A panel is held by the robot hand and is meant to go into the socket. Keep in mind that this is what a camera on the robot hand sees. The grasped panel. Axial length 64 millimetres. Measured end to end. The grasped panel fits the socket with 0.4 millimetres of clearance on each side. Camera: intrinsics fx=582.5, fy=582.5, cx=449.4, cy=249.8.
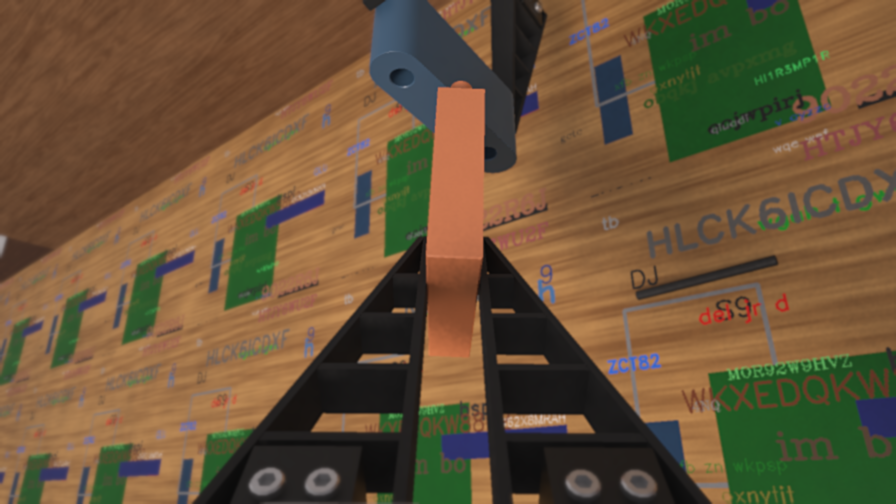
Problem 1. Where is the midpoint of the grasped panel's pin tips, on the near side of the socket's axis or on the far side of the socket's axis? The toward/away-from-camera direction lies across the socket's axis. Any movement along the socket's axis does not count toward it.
Far side
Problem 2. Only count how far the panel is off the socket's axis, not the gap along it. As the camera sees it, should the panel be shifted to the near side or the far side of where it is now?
the near side
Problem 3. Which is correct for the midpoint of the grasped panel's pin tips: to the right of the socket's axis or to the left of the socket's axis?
Right
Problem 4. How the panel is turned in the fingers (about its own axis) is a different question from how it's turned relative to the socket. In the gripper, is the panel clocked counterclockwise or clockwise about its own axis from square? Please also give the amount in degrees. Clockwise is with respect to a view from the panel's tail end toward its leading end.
Clockwise, 1°
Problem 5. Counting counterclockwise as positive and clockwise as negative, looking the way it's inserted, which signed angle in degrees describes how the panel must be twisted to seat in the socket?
39°
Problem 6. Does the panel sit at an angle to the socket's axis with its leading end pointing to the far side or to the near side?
Far side
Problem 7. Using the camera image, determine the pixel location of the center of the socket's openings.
[447, 119]
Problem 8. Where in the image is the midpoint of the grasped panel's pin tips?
[458, 139]
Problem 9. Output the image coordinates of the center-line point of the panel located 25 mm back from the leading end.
[456, 200]
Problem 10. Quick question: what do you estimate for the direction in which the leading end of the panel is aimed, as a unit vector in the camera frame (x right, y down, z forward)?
[0.04, -0.85, 0.53]
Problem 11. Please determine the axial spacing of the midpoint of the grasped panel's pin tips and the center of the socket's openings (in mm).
4 mm
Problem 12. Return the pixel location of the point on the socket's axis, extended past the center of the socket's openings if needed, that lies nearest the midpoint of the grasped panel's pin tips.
[447, 129]
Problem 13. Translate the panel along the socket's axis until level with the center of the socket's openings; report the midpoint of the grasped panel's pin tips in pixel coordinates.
[458, 130]
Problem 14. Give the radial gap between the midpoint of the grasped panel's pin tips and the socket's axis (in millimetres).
6 mm
